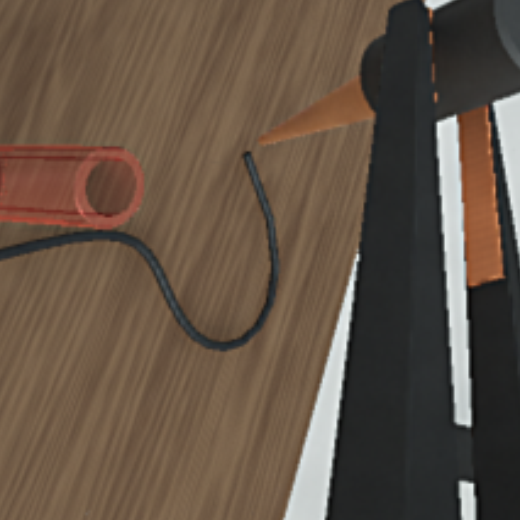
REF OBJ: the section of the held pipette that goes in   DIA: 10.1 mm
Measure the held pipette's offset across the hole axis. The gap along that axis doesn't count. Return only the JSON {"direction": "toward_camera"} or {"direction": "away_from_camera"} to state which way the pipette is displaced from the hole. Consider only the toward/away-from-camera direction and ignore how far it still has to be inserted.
{"direction": "away_from_camera"}
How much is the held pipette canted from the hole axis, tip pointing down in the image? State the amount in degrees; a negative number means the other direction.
11
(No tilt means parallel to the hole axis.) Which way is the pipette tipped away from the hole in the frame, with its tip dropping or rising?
dropping
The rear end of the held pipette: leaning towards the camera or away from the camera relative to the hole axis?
Towards
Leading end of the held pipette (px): (262, 140)
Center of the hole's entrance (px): (111, 187)
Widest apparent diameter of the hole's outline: 60 px
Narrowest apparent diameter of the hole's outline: 50 px
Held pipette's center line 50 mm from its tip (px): (395, 84)
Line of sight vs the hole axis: 38°
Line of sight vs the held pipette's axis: 30°
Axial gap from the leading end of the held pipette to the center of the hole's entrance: 26.3 mm
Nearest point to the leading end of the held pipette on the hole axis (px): (199, 190)
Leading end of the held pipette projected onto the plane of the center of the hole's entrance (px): (177, 140)
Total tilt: 22°
